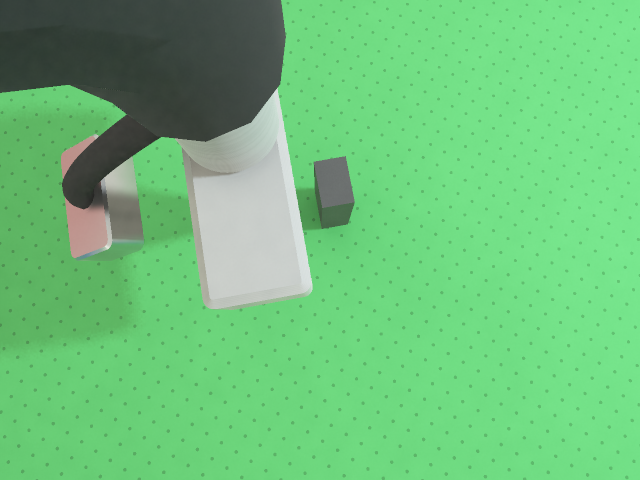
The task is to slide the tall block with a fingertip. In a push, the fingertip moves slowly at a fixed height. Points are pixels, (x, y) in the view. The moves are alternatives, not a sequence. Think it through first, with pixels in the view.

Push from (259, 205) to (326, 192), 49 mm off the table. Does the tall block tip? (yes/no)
Center of mass: (332, 196)
The push is 49 mm up, and the edge of the base is 10 mm past the center of mass.
Tipping takes table friction over about 0.2, and most tables have more.
Answer: yes

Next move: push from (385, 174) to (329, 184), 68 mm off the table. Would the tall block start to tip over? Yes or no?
Center of mass: (332, 196)
The push is 68 mm up, and the edge of the base is 10 mm past the center of mass.
Tipping takes table friction over about 0.1, and most tables have more.
Answer: Yes
